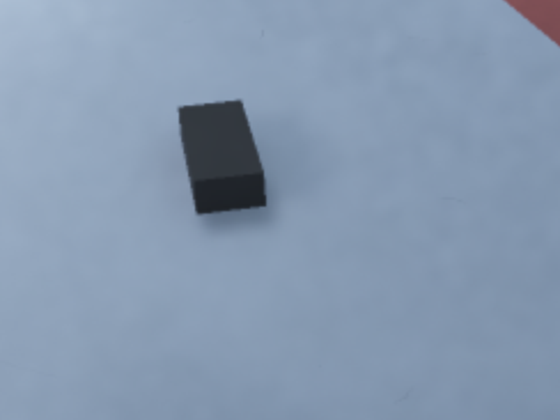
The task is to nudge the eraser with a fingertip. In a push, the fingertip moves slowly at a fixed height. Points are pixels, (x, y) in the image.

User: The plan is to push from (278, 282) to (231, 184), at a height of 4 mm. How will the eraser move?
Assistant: It slides along with almost no turn.
